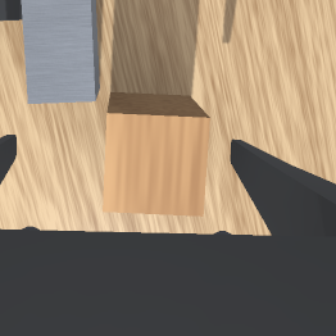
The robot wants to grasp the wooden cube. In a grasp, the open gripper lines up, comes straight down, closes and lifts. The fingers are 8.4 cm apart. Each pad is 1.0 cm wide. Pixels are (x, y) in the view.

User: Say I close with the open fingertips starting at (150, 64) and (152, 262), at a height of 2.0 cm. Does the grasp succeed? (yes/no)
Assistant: yes
